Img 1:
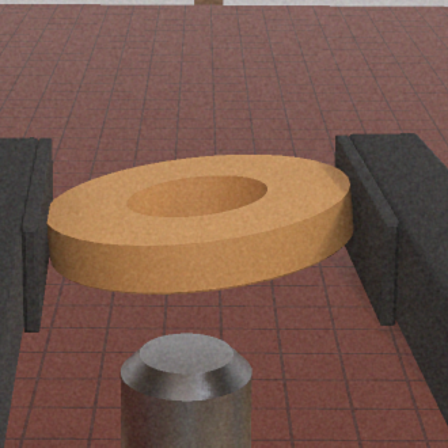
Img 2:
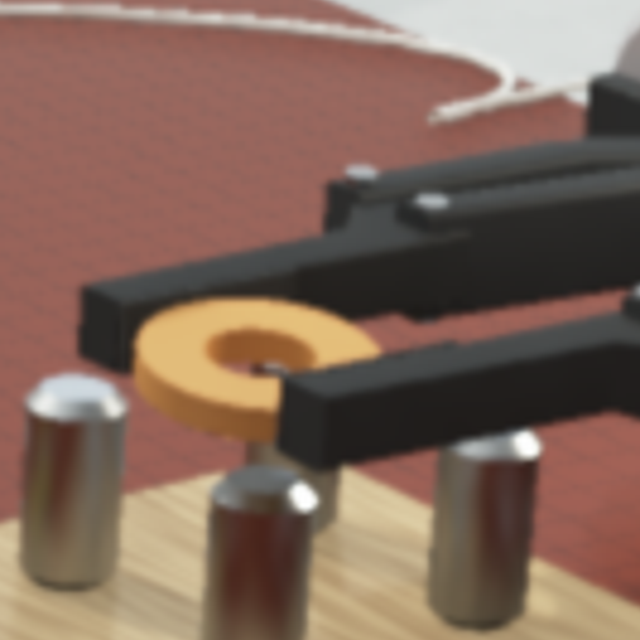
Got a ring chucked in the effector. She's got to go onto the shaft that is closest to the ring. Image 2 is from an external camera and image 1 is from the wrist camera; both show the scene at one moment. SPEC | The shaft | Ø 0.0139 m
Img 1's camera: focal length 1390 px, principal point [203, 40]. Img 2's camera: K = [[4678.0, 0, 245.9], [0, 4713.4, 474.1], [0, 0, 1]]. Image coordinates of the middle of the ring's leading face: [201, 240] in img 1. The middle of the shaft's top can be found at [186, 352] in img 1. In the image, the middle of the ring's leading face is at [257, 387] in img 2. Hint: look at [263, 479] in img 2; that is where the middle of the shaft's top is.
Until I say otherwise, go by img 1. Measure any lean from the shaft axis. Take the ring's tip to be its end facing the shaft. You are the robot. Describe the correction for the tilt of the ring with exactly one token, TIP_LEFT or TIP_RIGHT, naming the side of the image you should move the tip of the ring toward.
TIP_LEFT
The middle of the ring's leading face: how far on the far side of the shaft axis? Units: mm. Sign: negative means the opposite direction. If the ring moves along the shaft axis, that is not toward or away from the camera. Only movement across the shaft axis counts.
0.9
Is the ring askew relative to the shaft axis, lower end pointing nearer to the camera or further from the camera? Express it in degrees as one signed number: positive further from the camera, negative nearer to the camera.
-2
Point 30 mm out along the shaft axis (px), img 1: [187, 76]
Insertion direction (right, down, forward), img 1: [-0.01, 0.98, 0.21]
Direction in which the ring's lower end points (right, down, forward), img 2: [-0.09, 0.89, 0.45]
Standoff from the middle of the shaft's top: 12.2 mm
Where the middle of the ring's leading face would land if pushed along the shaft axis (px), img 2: [251, 476]
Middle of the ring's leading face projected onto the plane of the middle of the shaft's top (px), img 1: [201, 349]
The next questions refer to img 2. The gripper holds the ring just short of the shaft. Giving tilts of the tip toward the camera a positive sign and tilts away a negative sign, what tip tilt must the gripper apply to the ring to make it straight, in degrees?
+6°
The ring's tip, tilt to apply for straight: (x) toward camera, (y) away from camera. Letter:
x
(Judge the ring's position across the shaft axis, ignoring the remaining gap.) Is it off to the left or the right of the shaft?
left
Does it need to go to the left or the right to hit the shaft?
right
